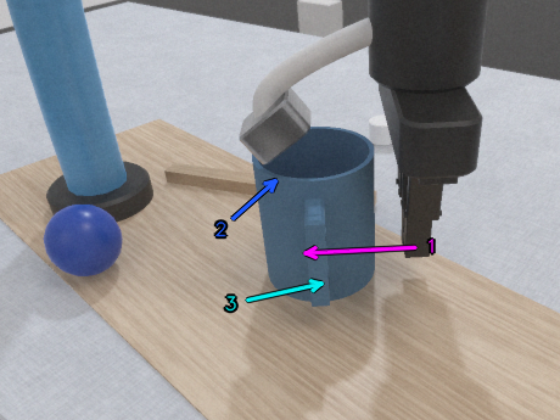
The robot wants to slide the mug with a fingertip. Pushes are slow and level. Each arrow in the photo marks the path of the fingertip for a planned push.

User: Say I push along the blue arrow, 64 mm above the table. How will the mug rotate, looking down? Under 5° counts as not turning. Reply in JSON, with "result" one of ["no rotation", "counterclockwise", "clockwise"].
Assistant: {"result": "clockwise"}
